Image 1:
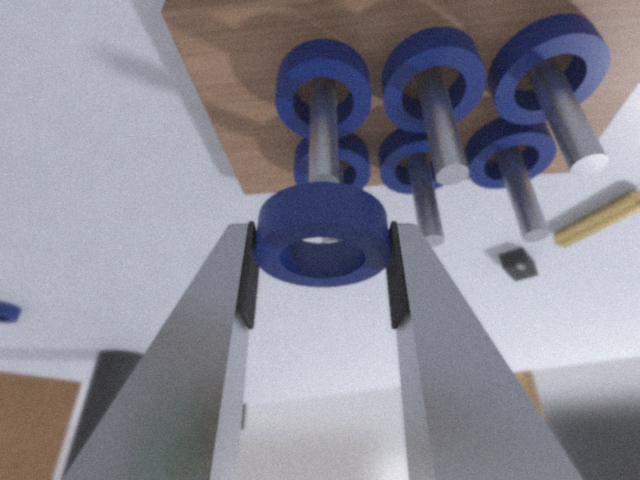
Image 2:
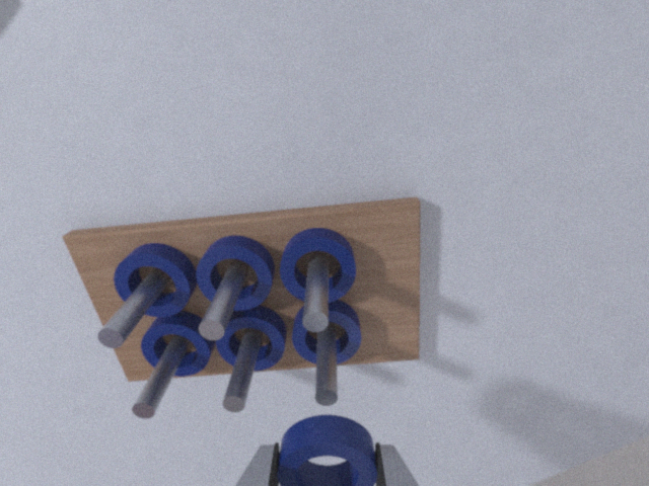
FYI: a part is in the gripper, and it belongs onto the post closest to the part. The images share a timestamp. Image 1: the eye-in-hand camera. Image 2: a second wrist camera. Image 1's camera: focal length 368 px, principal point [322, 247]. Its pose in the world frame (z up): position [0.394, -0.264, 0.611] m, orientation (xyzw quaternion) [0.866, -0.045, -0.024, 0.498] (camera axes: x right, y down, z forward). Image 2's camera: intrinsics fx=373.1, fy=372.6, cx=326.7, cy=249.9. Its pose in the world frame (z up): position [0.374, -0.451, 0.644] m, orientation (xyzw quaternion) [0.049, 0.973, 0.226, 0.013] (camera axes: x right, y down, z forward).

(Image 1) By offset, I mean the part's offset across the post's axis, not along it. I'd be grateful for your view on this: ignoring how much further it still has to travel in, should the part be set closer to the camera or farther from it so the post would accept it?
farther

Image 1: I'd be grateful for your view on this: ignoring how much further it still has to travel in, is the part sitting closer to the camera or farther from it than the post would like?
closer

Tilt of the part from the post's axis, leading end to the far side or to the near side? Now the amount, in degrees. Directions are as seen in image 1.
0 degrees
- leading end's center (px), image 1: [322, 222]
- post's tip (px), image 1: [323, 184]
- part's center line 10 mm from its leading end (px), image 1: [322, 258]
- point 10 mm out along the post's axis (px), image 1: [323, 213]
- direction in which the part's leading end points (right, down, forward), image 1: [0.00, -0.86, 0.50]
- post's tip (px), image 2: [326, 397]
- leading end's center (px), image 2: [327, 446]
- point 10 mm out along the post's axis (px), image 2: [326, 421]
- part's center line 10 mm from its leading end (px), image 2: [327, 475]
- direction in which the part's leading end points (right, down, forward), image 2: [0.00, -0.44, 0.90]
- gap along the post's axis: 16.0 mm
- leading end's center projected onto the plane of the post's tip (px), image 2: [327, 407]
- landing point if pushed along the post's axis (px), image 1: [322, 172]

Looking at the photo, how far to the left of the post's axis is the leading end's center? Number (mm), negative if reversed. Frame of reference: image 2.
-0.4

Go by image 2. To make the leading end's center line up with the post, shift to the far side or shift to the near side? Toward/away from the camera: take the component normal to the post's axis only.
near side

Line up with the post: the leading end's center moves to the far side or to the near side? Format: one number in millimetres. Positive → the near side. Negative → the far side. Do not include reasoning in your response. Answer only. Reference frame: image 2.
4.8
